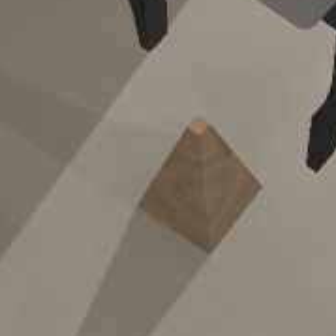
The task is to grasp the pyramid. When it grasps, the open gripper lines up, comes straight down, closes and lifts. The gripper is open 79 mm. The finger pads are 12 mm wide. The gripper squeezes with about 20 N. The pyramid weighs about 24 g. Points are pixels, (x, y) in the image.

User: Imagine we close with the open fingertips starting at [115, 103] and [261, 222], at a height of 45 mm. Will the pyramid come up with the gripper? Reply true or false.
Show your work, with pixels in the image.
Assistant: Way in: clear.
The fingers overlap it by 23 mm from their tips.
Width at the pads: 17 mm
Once gripped, the pads press on it about 15° from head-on.
Weight: about 24 g
Center of mass: [199, 176], 5 mm horizontally from the middle of where it's gripped
The pads can hold that.
Answer: true
